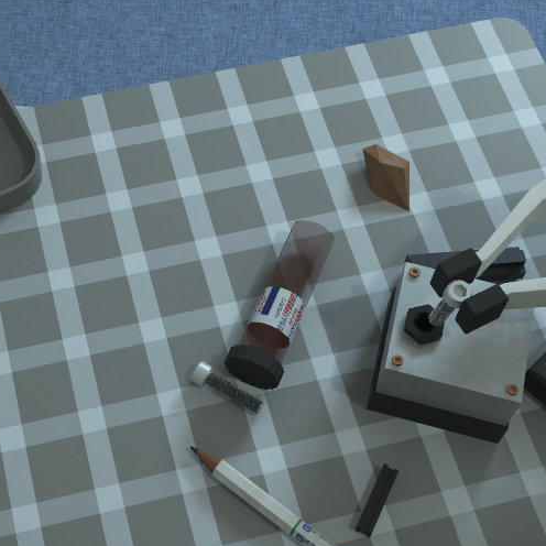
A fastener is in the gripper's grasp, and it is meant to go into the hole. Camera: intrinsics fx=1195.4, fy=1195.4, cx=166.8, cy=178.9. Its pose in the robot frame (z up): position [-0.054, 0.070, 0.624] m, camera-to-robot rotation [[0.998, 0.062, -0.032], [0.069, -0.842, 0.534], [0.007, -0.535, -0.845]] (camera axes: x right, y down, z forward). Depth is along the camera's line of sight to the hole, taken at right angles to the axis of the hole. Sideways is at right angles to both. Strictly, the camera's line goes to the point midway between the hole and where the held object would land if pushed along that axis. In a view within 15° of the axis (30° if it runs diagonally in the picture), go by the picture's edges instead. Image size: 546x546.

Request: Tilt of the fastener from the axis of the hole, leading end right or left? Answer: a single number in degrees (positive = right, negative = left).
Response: -7
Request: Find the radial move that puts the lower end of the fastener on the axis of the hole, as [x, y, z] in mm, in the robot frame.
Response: [-3.4, 2.8, 0.0]
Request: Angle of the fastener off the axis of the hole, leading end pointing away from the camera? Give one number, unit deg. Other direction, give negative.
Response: 4
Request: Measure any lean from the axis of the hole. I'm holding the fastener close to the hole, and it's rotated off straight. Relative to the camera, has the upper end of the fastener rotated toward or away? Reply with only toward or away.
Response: toward
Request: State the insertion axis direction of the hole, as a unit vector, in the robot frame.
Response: [0.00, 0.00, -1.00]
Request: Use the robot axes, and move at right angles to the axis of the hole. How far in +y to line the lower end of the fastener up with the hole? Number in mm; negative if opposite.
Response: 2.8
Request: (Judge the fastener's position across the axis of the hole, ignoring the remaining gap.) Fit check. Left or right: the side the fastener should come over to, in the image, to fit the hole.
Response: Left
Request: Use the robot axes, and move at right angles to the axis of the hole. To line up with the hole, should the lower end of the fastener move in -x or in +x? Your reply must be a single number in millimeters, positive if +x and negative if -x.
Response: -3.4
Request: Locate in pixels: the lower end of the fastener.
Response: (436, 318)
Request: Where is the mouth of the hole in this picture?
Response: (425, 322)
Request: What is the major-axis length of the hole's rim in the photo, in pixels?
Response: 18 px
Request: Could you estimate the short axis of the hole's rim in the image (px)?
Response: 15 px
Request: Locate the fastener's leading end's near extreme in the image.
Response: (433, 325)
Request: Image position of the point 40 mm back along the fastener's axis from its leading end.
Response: (459, 292)
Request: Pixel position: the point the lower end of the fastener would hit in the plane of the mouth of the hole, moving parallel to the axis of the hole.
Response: (432, 327)
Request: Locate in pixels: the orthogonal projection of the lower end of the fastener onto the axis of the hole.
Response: (429, 313)
